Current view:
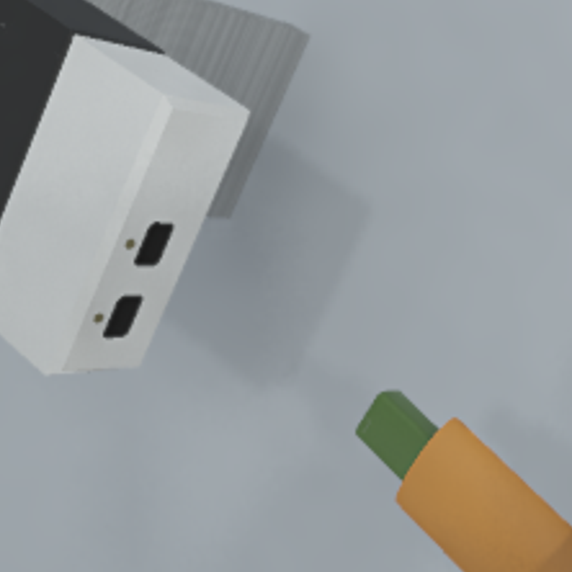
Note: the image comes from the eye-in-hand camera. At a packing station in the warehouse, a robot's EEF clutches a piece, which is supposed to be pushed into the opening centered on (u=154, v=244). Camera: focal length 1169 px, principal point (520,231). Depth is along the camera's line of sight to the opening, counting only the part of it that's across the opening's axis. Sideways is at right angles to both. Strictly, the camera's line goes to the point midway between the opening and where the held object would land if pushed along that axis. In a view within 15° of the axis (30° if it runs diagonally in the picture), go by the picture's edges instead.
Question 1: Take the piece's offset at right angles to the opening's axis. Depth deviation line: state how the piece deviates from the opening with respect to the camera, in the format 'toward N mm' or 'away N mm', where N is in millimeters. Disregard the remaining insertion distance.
toward 13.5 mm
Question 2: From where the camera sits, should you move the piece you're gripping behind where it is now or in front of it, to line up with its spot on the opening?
Behind
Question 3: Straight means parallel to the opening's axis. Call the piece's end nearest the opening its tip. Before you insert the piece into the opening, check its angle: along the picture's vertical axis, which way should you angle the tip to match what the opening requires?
Down
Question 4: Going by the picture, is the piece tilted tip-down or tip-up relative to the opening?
tip-up
